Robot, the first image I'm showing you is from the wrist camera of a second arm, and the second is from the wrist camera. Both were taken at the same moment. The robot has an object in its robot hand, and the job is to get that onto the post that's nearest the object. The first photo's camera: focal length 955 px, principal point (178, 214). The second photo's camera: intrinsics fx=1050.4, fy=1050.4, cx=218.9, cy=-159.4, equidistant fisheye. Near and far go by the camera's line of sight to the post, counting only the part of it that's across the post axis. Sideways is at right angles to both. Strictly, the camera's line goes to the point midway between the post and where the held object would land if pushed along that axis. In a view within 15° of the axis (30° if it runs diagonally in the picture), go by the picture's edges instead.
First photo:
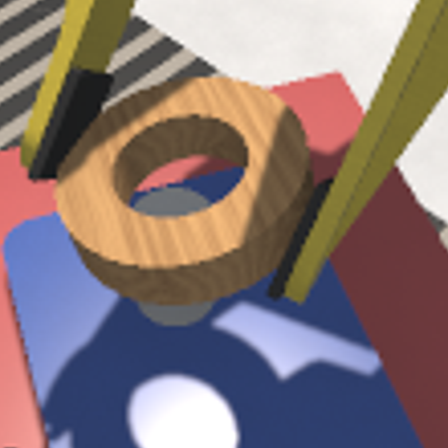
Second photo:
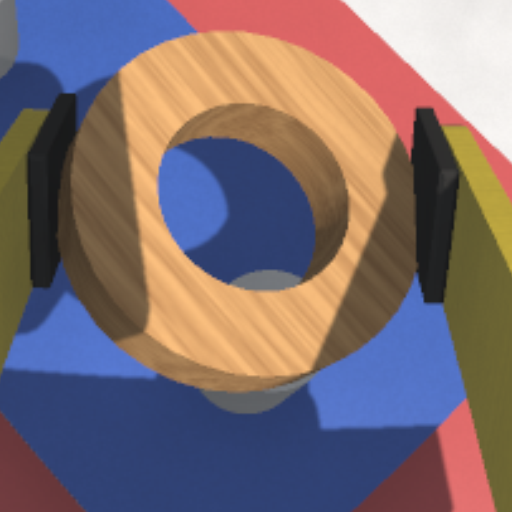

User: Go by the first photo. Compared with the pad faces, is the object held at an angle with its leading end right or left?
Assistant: right
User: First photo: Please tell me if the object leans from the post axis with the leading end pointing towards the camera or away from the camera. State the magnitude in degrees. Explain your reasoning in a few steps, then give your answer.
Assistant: Leading end at (191, 205)
10 mm back along its center line: (178, 162)
If it were straight, that would be at (191, 164)
The difference has a component of 3.0 px away from the camera
At about 4.9 px/mm, that's 3.0 / 4.9 = 0.6 mm
Its top leans asin(0.6 / 10) = 3° that way, so its leading end points towards the camera
Answer: 3° towards
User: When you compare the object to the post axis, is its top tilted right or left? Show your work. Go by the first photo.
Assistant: Leading end at (191, 205)
10 mm back along its center line: (178, 162)
If it were straight, that would be at (191, 164)
The difference has a component of 12.4 px left
At about 6.49 px/mm, that's 12.4 / 6.49 = 1.9 mm
Its top leans asin(1.9 / 10) = 11° that way, so its leading end points right
Answer: left
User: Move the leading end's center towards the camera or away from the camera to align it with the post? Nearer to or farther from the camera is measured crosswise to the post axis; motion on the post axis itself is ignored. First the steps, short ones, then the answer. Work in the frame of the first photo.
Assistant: The first photo: leading end at (191, 205), post at (172, 221)
The second photo: leading end at (227, 222), post at (271, 330)
Let g be the gap along the axis, d the offset away from the first photo's camera, and s the offset to the right in the first photo
s ≈ 3.4 mm
In the first photo it looks 2.6 mm out along the axis: 0.61 g + 0.79 d - 0.01 s = 2.6
In the second photo it looks -11.7 mm across the axis (right is positive): 0.9 d - 0.43 s = -11.7
Solving: g = 19.1 mm, d = -11.4 mm
Answer: away
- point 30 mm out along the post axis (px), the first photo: (168, 107)
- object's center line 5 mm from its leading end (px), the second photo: (241, 208)
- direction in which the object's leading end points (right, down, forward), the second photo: [-0.31, 0.61, 0.73]
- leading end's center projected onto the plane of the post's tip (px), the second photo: (209, 265)
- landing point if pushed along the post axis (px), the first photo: (192, 271)
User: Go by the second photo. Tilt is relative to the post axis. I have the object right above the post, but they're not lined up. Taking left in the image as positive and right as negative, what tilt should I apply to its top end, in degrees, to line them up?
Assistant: 9°
